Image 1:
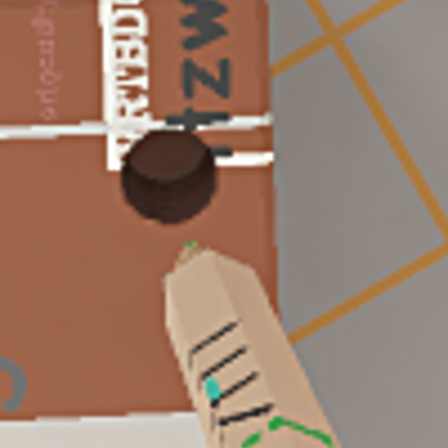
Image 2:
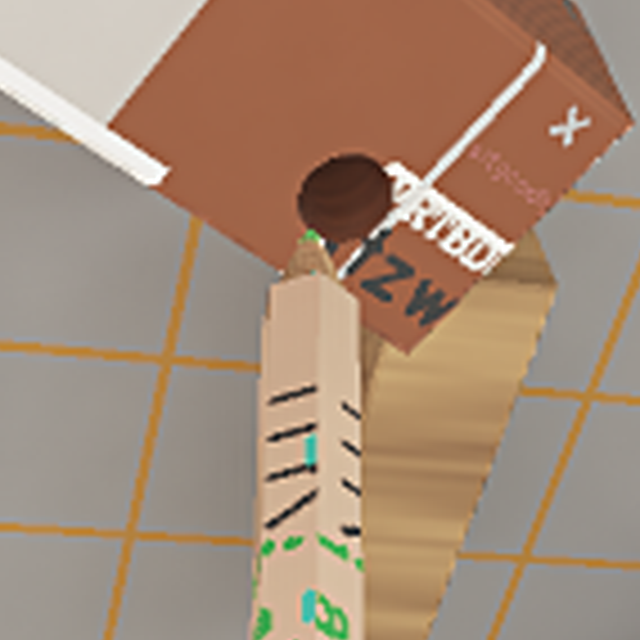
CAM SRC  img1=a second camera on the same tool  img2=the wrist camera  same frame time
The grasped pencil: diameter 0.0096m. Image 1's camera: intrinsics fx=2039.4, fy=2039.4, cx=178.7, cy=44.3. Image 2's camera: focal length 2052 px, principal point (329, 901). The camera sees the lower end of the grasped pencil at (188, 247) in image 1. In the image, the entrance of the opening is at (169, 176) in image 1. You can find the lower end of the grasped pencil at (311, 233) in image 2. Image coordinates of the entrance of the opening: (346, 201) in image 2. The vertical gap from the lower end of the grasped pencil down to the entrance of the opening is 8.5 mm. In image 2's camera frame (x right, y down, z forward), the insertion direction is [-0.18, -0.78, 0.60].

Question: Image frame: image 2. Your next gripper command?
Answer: Tilt the grasped pencil's back end 10° right and 4° to the far side, pivoting on its leading end. Move the grasped pencil 4.3 mm right and 3.9 mm to the far side. Then guide it straight in.
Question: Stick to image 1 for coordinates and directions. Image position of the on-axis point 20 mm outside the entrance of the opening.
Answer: (174, 215)
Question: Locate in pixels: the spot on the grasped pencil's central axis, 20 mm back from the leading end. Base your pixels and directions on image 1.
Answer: (221, 325)
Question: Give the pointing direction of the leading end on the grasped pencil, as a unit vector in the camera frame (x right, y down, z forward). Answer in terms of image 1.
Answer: [-0.14, -0.25, 0.96]
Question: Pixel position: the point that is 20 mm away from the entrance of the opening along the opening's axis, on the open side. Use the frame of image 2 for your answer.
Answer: (385, 321)
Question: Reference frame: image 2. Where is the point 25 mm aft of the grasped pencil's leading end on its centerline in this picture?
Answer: (309, 393)
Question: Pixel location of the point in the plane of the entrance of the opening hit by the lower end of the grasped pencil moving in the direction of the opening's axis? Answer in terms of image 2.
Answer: (296, 183)
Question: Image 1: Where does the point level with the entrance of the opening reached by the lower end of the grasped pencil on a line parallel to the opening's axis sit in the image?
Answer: (186, 229)
